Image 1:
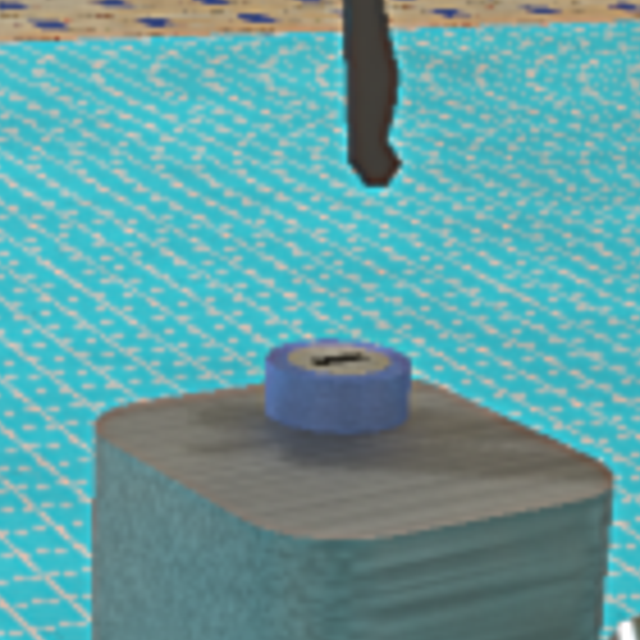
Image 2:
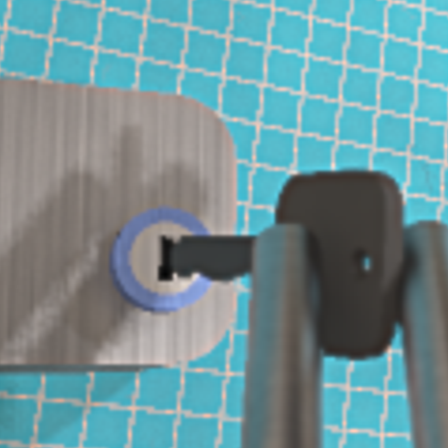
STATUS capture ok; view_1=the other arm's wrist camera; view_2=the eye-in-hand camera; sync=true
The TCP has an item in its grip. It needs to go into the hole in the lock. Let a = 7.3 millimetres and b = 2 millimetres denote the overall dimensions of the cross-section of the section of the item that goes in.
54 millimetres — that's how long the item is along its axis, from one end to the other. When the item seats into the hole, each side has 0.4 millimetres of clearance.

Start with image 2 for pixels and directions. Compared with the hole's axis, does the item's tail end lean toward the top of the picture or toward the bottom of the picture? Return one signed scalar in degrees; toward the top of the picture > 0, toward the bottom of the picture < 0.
-7

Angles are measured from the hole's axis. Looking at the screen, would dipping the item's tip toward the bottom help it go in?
Yes

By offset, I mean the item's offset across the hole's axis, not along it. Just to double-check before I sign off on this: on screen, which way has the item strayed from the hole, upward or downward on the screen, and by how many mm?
Downward, 3 mm

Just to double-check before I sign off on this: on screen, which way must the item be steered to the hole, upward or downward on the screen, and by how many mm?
Upward, 3 mm

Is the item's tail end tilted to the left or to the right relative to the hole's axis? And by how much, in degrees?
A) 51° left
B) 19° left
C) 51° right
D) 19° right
D
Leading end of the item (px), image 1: (376,187)
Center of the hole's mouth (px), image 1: (339,359)
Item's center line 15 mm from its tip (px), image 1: (372,66)
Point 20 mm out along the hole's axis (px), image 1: (346,207)
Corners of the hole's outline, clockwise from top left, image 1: (307,360), (358,353), (370,358), (319,366)
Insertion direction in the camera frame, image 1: [-0.06, 0.92, 0.38]
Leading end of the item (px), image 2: (176,257)
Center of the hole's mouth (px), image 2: (166,258)
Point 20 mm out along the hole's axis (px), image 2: (187,243)
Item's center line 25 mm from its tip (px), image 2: (263,260)
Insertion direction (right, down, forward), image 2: [-0.38, 0.15, 0.91]
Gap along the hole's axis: 23 mm
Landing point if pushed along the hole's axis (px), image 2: (153,273)
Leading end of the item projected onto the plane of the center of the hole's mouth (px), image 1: (367,361)
